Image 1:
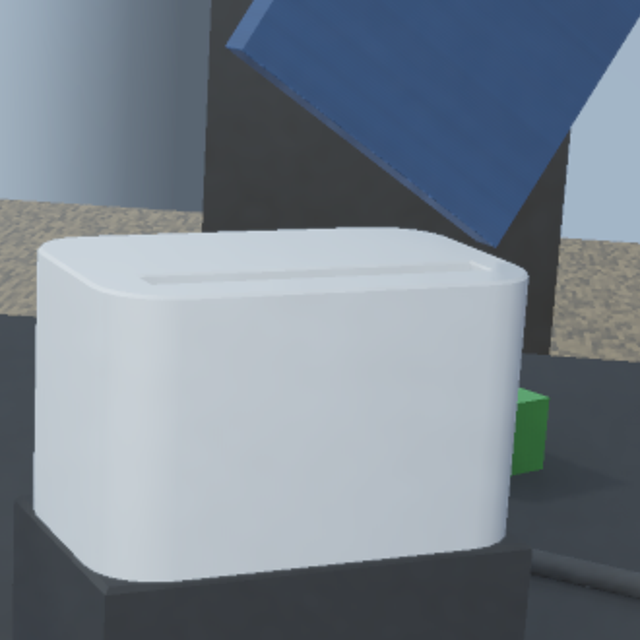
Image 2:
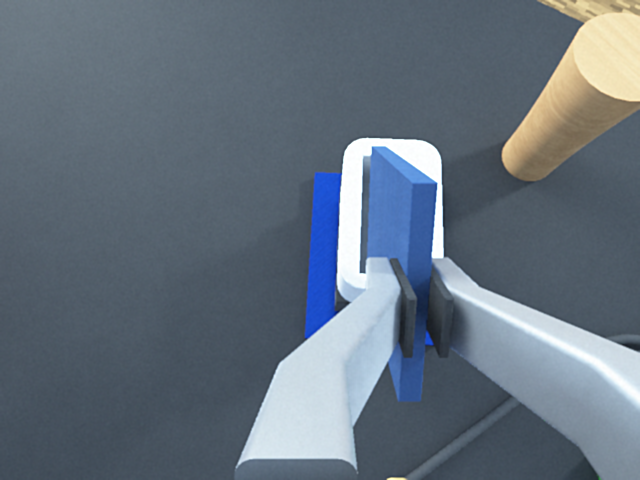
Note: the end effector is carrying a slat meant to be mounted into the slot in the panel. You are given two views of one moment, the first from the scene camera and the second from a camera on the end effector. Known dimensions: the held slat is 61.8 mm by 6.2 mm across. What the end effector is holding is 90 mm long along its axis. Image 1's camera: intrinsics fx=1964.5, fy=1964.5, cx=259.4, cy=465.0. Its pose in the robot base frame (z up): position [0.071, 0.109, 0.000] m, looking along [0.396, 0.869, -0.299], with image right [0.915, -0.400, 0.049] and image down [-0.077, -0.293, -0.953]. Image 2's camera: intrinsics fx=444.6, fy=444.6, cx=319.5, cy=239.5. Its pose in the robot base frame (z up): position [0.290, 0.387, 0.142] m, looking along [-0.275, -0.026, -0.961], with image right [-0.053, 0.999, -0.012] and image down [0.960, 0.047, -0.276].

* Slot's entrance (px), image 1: x=318, y=272
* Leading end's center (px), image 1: x=365, y=151
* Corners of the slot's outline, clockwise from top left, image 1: x=137, y=274, x=469, y=260, x=490, y=269, x=152, y=284
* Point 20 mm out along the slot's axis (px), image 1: x=325, y=154
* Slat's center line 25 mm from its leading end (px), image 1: x=443, y=26
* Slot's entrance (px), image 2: x=368, y=212
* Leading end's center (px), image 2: x=375, y=215
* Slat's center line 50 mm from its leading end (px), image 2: x=392, y=251
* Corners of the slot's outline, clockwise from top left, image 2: x=362, y=154, x=376, y=155, x=374, y=274, x=358, y=273
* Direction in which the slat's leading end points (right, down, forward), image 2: [0.00, -0.30, 0.95]
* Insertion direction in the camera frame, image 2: [0.01, 0.28, 0.96]
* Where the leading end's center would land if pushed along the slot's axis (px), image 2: x=371, y=228
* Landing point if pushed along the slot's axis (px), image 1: x=358, y=268
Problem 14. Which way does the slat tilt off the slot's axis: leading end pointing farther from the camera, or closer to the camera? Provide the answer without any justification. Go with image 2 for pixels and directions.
Farther
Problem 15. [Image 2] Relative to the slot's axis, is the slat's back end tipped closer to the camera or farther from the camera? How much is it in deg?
Closer, 32°
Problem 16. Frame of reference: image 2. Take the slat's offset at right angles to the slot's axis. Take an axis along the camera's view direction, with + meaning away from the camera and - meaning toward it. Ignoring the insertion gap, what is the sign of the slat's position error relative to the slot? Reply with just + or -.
-
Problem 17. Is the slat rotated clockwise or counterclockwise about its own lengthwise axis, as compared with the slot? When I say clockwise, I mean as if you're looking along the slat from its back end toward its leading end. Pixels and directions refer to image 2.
Counterclockwise
